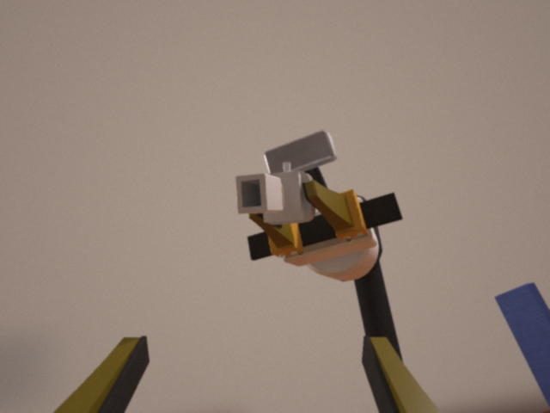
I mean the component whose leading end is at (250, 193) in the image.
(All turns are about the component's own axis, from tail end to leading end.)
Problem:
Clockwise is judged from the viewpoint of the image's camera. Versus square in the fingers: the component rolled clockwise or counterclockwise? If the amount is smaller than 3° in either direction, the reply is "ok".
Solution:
Clockwise

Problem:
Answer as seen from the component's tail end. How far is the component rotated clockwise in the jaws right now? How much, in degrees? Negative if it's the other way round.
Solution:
-13

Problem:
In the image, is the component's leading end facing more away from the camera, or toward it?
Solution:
Toward

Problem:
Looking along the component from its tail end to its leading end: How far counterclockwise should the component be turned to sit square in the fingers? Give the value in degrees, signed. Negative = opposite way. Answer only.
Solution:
-13
